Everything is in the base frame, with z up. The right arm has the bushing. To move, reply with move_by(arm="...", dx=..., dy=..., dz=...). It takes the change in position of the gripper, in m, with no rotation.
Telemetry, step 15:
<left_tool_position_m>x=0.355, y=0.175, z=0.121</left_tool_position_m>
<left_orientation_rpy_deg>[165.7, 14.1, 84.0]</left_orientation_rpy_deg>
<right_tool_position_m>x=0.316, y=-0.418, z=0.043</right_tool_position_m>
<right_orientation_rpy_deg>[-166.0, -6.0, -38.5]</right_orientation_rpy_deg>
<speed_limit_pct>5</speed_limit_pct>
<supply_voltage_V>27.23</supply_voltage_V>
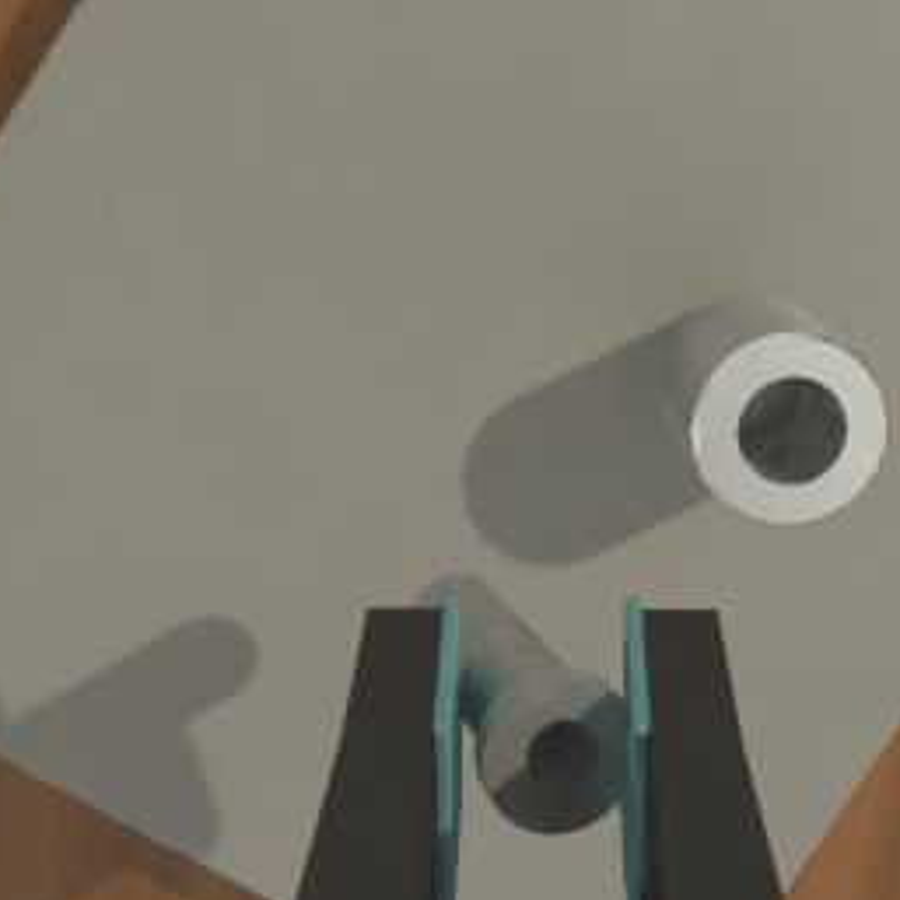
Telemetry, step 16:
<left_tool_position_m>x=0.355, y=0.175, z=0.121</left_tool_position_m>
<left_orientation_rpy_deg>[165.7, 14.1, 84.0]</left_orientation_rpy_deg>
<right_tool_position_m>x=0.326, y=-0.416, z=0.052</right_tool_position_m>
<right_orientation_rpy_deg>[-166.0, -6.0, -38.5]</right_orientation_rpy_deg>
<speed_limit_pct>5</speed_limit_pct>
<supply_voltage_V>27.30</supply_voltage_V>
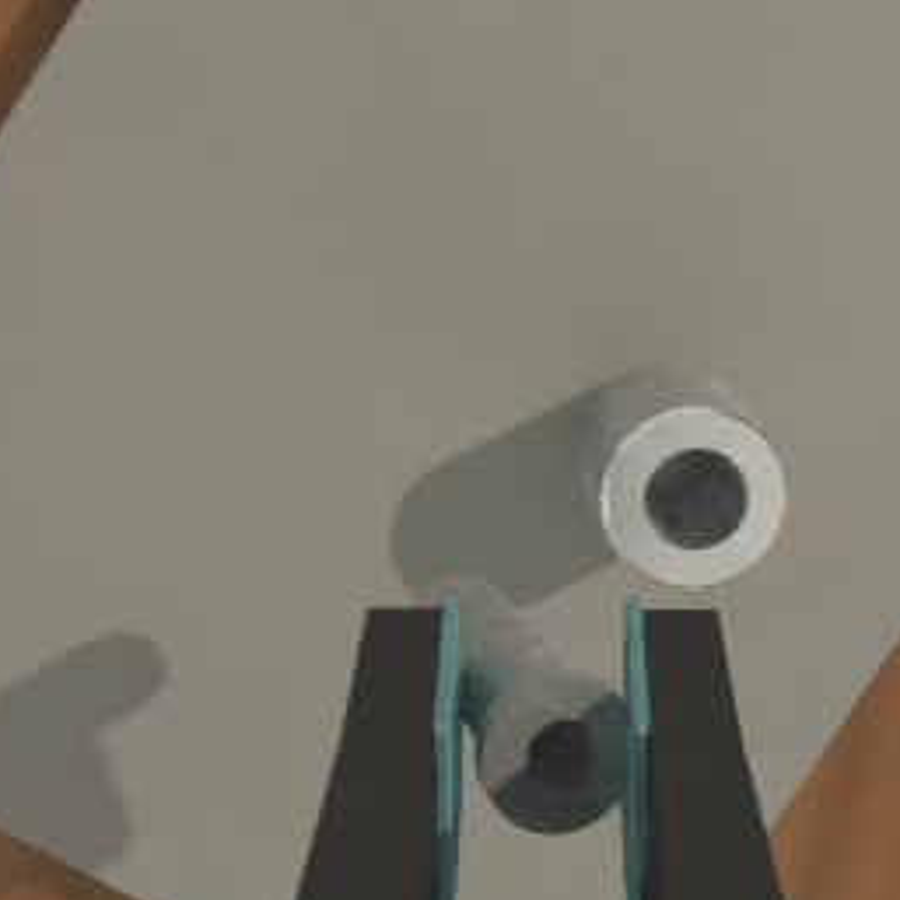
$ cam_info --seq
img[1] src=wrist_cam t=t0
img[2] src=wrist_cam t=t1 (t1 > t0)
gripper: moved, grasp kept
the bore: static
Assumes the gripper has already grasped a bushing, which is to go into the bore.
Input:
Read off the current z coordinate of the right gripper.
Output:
0.052 m
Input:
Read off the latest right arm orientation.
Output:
[-166.0, -6.0, -38.5]
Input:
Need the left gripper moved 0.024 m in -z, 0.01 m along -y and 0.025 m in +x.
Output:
move_by(arm="left", dx=0.025, dy=-0.010, dz=-0.024)
